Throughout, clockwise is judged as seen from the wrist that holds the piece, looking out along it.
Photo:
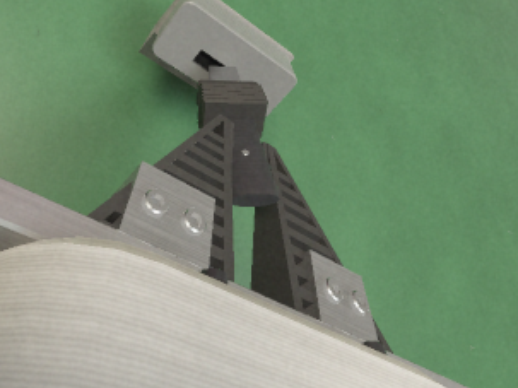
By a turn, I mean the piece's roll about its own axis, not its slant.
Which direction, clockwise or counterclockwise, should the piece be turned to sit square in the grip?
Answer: clockwise

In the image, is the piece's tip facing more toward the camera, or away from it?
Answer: away
